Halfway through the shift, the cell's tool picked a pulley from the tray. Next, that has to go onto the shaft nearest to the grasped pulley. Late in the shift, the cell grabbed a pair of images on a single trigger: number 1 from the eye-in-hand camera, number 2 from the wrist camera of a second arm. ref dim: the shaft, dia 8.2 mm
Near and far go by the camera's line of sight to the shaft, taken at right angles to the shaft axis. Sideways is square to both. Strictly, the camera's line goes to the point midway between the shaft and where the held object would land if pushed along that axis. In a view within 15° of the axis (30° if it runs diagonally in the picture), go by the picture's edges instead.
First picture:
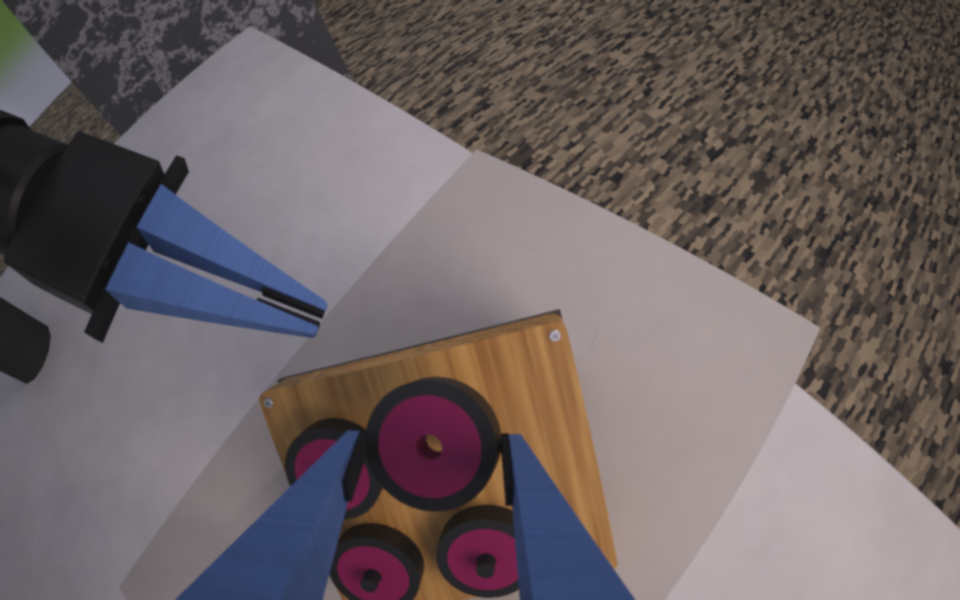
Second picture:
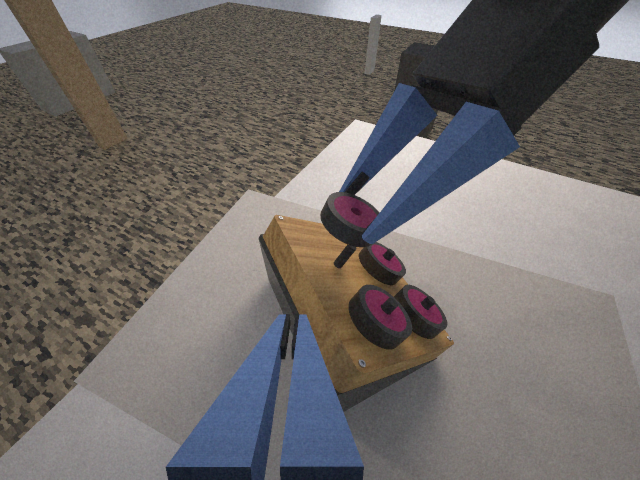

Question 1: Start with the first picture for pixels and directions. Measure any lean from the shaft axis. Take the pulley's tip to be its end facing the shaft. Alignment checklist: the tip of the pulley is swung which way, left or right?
right

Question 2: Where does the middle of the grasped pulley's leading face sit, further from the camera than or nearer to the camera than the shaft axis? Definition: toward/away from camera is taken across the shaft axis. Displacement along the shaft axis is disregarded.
Nearer

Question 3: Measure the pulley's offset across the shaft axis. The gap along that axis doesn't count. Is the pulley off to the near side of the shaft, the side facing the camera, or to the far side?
near

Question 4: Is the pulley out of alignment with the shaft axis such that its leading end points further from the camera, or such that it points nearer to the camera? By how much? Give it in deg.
8 deg further

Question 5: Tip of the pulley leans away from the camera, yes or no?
Yes
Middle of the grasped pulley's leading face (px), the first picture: x=438, y=439
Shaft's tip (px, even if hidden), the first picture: x=449, y=462
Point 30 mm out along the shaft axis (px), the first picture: x=437, y=498
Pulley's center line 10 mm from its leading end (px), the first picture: x=431, y=445
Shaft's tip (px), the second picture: x=352, y=246
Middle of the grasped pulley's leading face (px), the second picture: x=347, y=225
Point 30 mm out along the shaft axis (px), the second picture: x=374, y=218
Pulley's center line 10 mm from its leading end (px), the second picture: x=353, y=215
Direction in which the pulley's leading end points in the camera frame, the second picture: [-0.38, 0.70, 0.60]
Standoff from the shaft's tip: 16 mm
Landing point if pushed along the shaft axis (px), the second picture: x=336, y=241
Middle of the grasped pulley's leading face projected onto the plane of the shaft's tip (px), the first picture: x=445, y=423
